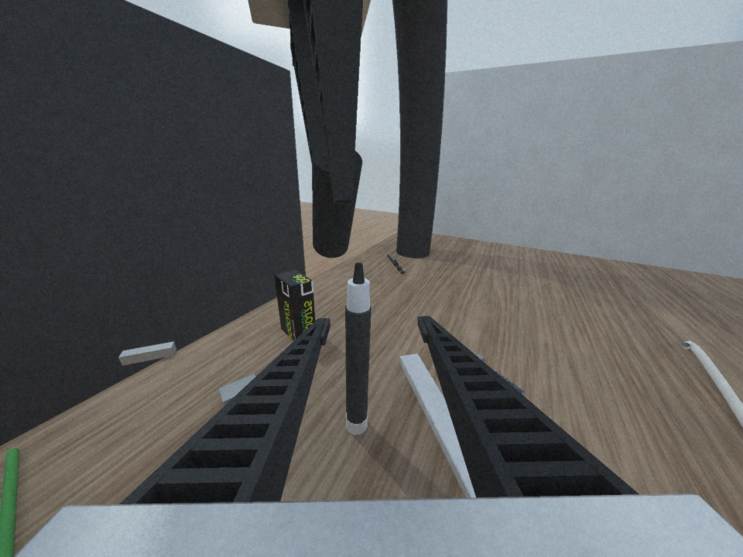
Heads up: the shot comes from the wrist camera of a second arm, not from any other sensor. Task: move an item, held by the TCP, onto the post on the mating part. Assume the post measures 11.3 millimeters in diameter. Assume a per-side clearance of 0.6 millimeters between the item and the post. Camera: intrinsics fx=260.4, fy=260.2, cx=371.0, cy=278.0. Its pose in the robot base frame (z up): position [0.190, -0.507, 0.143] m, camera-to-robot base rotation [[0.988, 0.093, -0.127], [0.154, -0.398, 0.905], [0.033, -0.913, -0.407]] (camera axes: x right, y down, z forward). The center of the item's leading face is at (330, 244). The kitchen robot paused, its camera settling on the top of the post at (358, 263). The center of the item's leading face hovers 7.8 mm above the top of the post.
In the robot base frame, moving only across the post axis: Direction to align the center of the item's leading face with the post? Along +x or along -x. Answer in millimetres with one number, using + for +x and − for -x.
13
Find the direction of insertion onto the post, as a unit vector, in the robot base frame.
[0.00, 0.00, -1.00]
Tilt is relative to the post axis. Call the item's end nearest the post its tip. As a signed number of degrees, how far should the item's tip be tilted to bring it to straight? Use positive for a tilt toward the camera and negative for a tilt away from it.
+33°
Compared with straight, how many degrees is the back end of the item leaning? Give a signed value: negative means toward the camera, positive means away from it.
-33°
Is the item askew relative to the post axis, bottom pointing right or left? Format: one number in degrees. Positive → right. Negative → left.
-6
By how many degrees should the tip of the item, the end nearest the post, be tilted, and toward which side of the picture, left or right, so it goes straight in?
6° to the right
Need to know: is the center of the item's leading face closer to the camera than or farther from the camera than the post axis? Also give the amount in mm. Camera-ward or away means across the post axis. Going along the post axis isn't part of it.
farther, 5 mm
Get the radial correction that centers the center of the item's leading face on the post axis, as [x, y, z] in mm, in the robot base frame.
[13.3, -1.3, 0.0]
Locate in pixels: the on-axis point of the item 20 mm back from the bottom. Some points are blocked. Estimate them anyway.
(333, 211)
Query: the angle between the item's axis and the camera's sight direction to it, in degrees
40 deg
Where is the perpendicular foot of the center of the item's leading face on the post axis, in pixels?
(359, 247)
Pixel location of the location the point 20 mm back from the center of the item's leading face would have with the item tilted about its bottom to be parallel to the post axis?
(329, 198)
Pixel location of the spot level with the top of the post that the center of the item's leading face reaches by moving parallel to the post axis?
(331, 260)
